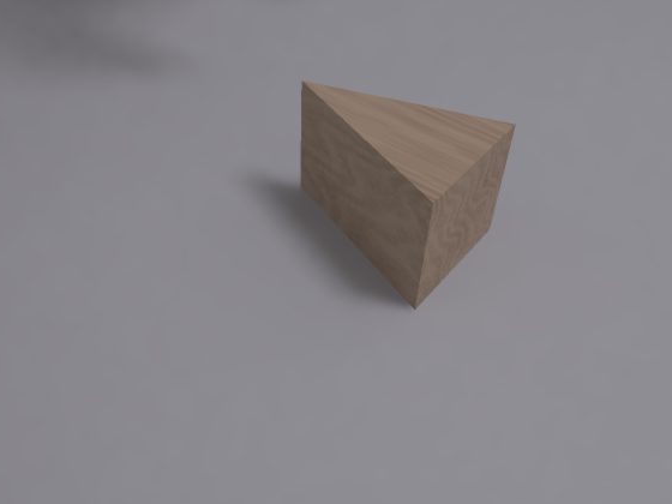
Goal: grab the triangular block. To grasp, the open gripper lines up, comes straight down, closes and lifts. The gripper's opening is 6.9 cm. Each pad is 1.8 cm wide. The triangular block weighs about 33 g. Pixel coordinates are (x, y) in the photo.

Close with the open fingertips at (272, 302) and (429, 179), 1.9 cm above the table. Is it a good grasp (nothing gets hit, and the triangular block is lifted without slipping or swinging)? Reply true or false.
false
